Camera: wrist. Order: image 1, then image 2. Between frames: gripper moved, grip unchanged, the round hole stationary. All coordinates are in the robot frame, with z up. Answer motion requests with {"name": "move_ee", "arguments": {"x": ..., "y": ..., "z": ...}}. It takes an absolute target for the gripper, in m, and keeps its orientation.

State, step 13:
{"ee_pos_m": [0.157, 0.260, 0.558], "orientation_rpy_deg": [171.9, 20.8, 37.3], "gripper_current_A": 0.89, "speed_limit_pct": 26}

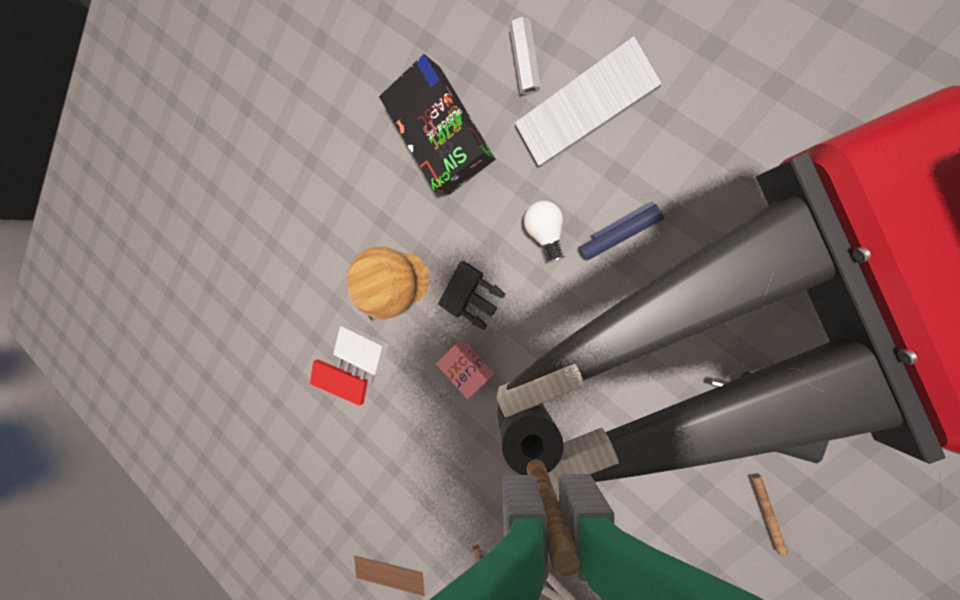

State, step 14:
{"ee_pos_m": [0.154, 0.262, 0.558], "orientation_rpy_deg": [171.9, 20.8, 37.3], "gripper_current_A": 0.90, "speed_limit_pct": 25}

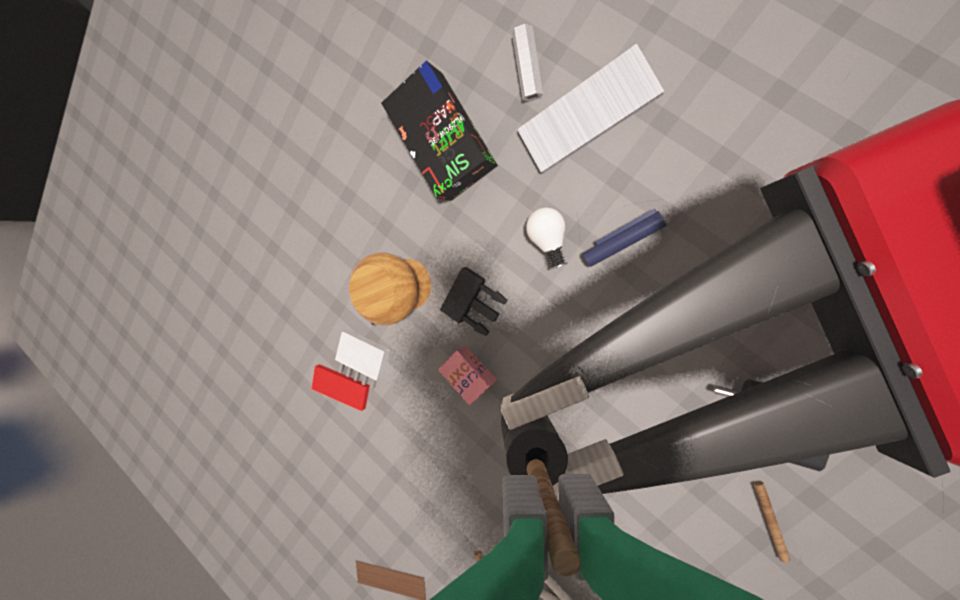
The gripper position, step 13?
[0.157, 0.260, 0.558]
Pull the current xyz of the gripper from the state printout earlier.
[0.154, 0.262, 0.558]
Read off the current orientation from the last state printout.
[171.9, 20.8, 37.3]
